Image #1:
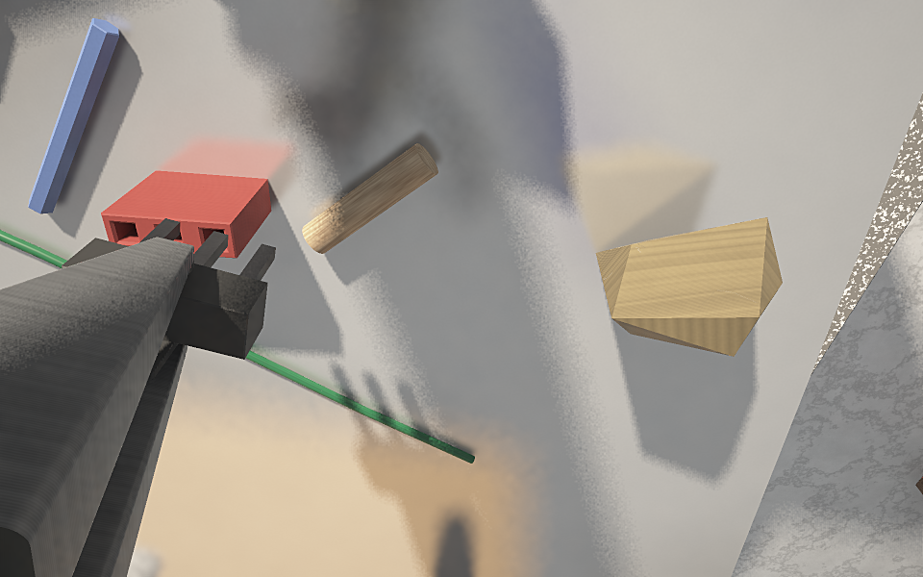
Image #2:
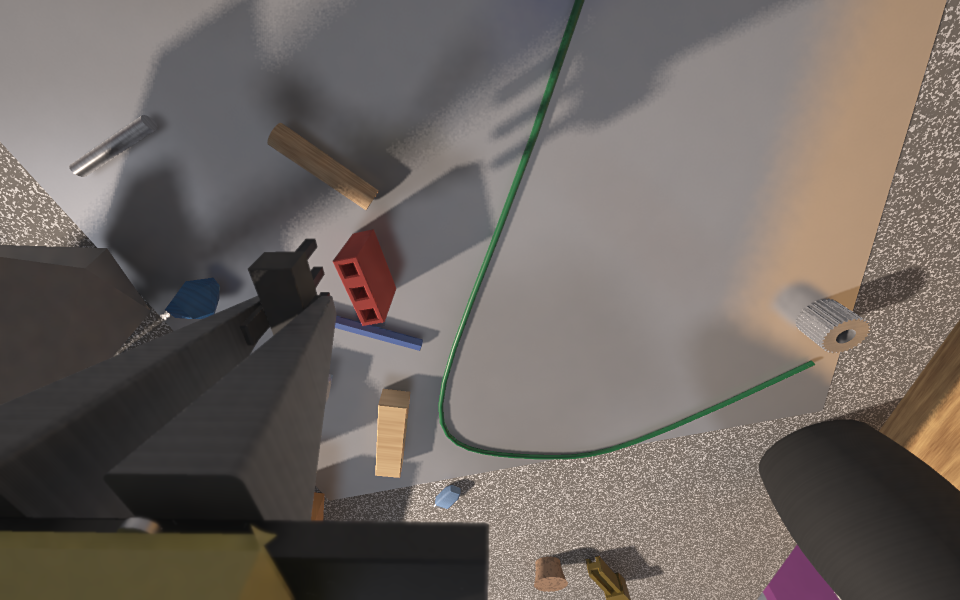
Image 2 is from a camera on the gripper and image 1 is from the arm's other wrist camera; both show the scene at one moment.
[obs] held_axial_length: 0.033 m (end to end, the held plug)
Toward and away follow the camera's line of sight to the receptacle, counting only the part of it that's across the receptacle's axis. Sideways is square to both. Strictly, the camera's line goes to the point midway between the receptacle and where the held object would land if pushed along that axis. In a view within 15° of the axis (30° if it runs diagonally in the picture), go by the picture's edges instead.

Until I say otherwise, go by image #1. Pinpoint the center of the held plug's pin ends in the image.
(220, 238)

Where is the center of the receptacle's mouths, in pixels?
(169, 236)

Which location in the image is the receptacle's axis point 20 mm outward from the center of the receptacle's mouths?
(132, 274)

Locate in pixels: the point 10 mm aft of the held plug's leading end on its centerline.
(203, 259)

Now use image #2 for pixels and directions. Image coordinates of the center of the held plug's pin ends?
(319, 270)

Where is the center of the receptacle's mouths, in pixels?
(359, 293)

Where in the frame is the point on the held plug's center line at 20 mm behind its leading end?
(300, 297)

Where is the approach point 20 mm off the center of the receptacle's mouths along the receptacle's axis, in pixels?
(346, 319)

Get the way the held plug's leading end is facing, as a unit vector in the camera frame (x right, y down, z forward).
[-0.04, -0.55, 0.83]

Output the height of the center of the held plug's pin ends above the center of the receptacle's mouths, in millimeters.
10.7

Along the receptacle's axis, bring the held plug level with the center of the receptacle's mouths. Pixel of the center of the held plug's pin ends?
(328, 258)

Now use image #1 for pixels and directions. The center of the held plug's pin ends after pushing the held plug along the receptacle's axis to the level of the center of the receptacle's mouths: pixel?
(236, 220)

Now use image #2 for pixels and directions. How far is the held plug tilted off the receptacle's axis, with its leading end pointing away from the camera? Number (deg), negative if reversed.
0

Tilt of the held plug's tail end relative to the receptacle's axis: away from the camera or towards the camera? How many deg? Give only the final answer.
0°

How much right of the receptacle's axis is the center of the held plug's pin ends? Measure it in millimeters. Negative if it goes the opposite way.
-18.7

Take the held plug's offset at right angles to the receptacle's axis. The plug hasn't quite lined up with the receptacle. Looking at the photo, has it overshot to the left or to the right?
It has overshot to the left.

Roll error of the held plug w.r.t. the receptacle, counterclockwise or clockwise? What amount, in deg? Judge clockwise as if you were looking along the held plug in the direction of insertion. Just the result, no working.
12° clockwise

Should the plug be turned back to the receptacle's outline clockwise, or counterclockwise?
counterclockwise

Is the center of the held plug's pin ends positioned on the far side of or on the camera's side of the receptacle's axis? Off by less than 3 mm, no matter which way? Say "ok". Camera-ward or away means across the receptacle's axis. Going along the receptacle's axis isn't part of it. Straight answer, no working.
Camera's side

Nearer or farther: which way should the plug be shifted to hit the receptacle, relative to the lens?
Farther

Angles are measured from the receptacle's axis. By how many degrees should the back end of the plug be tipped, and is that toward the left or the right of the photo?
2°, toward the left.

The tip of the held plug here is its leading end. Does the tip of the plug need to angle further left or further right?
Further right
